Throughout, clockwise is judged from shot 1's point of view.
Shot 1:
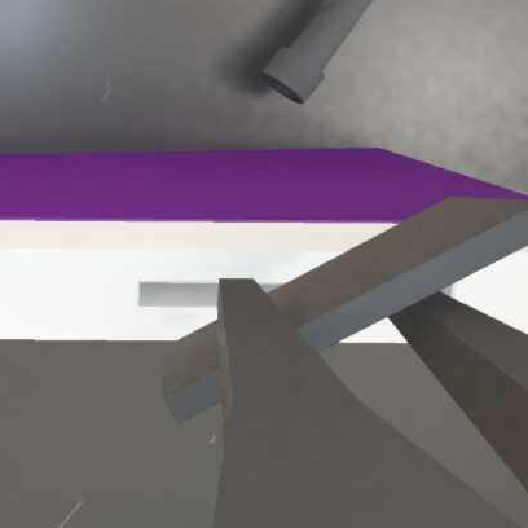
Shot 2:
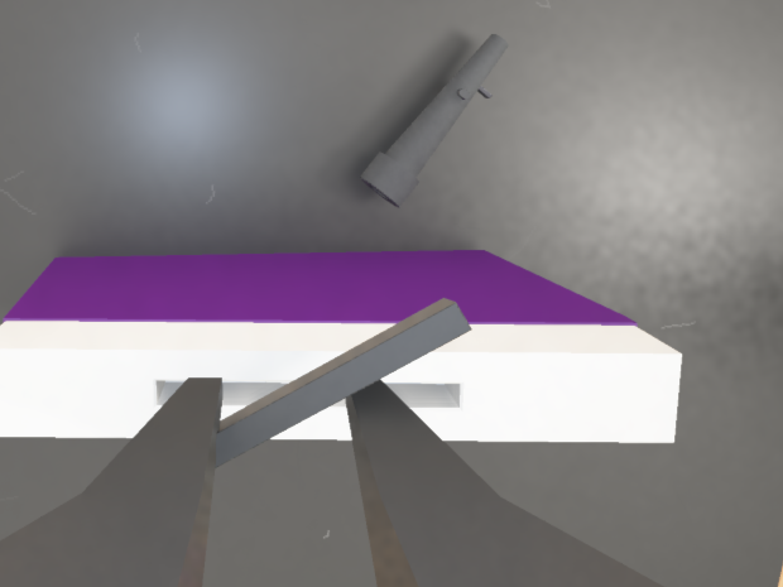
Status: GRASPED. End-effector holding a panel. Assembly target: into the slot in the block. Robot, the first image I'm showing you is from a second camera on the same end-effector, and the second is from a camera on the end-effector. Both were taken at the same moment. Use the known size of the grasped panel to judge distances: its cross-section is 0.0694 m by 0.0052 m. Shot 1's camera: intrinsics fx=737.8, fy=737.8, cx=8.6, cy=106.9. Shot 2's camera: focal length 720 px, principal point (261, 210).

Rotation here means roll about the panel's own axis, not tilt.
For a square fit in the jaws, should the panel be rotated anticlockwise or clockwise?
clockwise
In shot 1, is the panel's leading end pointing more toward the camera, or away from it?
away
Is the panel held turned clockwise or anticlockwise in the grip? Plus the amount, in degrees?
30° anticlockwise
